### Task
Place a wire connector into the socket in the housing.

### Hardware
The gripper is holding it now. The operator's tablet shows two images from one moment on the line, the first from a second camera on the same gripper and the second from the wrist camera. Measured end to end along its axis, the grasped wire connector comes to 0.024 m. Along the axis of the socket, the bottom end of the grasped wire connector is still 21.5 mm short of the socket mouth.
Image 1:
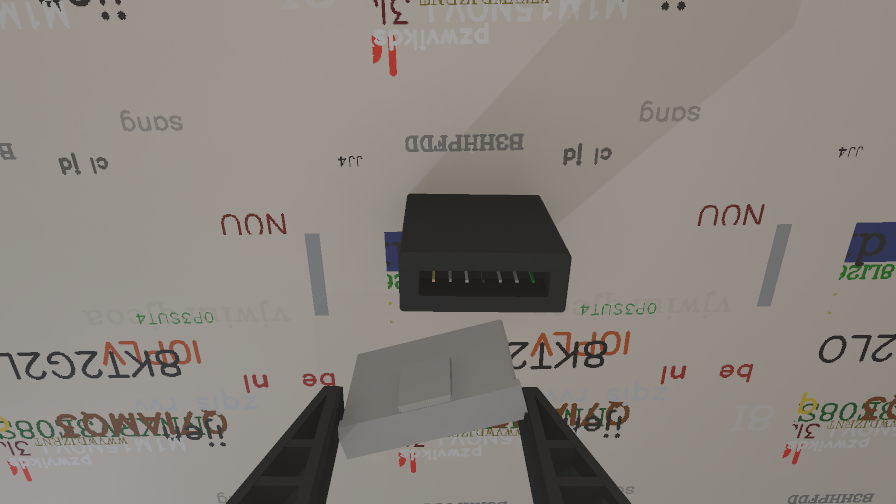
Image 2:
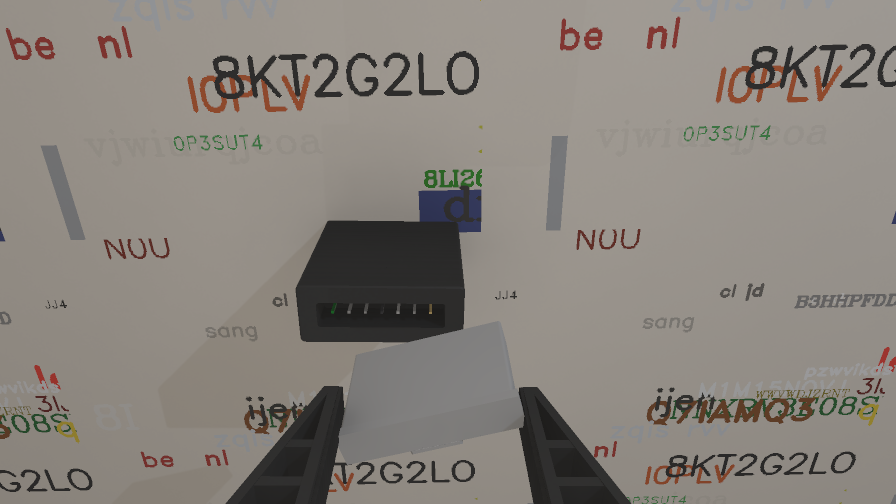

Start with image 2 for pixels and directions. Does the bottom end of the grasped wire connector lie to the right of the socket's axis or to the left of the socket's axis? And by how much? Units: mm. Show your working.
Leading end at (430, 349), socket at (381, 315)
Gap along the axis ≈ 21.5 mm
Pushed straight in, it lands at (431, 300)
Its miss has a component of 48.5 px right
Scale that way ≈ 3.95 px/mm
Offset = 48.5 / 3.95 = 12.3 mm
Answer: right, 12.3 mm
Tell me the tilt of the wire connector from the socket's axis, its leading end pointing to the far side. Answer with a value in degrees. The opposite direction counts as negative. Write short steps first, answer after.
Leading end at (430, 349)
20 mm back along its center line: (430, 415)
If it were straight, that would be at (429, 411)
The difference has a component of 3.2 px to the far side
At about 4.27 px/mm, that's 3.2 / 4.27 = 0.7 mm
Its tail end leans asin(0.7 / 20) = 2° that way, so its leading end points to the near side
Answer: -2
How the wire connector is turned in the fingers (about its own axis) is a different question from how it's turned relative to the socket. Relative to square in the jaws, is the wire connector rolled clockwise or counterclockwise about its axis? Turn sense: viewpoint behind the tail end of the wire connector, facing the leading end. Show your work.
Across its leading end, its midline runs from (359, 365) to (503, 332)
Square in the fingers, that would run from (355, 349) to (505, 349)
So it's rolled about 16° counterclockwise
Answer: counterclockwise
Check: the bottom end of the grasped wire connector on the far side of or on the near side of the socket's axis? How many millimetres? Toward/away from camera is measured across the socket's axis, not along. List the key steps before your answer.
Image 2: leading end at (430, 349), socket at (381, 315)
Image 1: leading end at (432, 349), socket at (484, 284)
Let g be the gap along the axis, d the offset away from image 2's camera, and s the offset to the right in image 2
s ≈ 12.3 mm
In image 2 it looks 5.5 mm out along the axis: 0.52 g + 0.85 d - 0.07 s = 5.5
In image 1 it looks 12.1 mm out along the axis: 0.48 g - 0.84 d - 0.25 s = 12.1
Solving: g = 21.6 mm, d = -5.7 mm
Answer: near side, 5.7 mm
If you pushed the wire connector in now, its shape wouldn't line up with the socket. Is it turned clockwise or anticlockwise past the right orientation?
It's turned anticlockwise past it.
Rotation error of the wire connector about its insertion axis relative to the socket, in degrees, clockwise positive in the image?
-16
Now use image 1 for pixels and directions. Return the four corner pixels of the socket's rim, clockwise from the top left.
(418, 270), (551, 271), (548, 297), (418, 295)
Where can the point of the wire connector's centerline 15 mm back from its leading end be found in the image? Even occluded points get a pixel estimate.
(431, 391)
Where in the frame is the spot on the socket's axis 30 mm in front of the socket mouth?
(496, 354)
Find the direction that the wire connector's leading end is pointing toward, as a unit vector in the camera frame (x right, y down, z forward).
[-0.01, -0.38, 0.92]
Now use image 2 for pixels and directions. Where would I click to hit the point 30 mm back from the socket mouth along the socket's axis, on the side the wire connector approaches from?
(368, 391)
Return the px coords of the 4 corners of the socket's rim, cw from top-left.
(315, 303), (445, 304), (445, 327), (317, 327)
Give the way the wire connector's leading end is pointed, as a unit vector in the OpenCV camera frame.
[-0.02, -0.45, 0.89]
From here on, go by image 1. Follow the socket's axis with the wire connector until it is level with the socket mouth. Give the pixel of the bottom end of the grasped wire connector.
(432, 299)
